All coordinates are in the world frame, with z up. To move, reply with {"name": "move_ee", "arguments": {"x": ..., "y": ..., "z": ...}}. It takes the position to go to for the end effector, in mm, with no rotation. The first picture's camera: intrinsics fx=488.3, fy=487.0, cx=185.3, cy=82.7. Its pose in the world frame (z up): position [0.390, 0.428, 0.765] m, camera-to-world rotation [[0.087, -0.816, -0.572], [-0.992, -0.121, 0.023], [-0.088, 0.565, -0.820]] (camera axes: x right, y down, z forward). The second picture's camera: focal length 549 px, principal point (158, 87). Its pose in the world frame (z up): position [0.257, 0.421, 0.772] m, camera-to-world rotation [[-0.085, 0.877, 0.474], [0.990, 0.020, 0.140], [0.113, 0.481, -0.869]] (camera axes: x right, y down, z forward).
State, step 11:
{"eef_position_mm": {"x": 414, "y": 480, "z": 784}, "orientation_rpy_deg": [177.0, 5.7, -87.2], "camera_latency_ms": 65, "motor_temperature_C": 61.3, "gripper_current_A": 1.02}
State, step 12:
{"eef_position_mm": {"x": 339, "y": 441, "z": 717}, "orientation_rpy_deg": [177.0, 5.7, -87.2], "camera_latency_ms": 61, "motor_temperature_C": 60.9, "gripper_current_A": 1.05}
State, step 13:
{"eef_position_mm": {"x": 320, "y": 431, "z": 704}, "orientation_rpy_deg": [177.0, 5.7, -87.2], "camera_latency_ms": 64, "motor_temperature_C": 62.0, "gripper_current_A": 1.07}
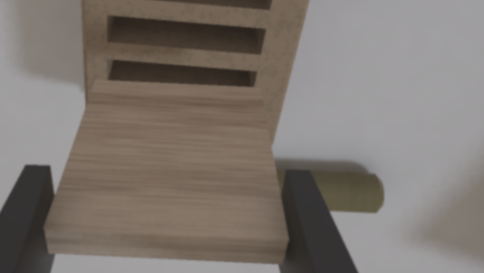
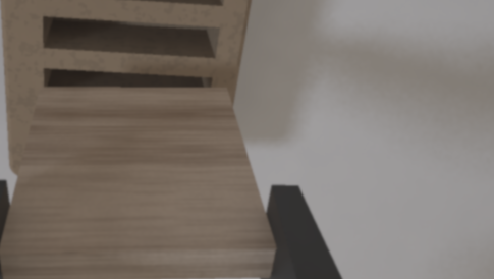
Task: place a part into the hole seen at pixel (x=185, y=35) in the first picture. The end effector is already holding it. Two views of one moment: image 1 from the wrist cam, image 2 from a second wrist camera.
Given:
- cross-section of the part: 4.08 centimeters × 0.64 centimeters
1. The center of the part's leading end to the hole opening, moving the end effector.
{"name": "move_ee", "arguments": {"x": 327, "y": 431, "z": 686}}
